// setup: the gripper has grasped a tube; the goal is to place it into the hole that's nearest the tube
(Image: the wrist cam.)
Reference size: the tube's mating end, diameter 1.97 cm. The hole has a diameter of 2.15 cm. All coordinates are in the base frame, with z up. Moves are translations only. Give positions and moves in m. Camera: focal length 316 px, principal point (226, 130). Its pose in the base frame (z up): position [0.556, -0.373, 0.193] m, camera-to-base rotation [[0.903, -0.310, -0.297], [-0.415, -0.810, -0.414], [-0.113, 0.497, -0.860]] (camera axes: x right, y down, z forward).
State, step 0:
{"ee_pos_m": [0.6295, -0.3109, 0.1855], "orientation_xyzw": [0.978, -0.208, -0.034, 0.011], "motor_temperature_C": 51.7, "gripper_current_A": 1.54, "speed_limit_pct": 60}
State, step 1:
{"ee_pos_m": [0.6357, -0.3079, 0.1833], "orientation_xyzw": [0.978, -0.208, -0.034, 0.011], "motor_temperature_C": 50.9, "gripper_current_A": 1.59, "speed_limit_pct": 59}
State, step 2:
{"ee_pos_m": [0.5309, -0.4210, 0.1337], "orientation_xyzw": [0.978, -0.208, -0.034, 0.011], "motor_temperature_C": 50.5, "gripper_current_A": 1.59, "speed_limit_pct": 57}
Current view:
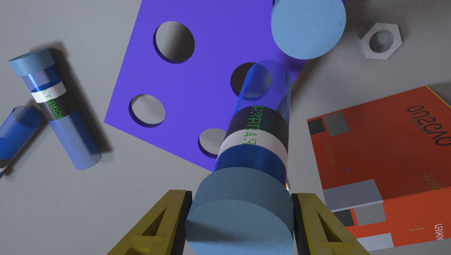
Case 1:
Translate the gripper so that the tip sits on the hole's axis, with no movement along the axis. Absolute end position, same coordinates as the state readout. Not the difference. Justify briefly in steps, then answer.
Now at [0.5309, -0.4210, 0.1337]
Move by [-0.0119, -0.0060, 0.0000]
x: 0.5309 - 0.0119 = 0.5190
y: -0.4210 - 0.0060 = -0.4270
z: 0.1337 + 0.0000 = 0.1337
=> [0.5190, -0.4270, 0.1337]
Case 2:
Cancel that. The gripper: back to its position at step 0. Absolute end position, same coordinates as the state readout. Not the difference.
[0.6295, -0.3109, 0.1855]
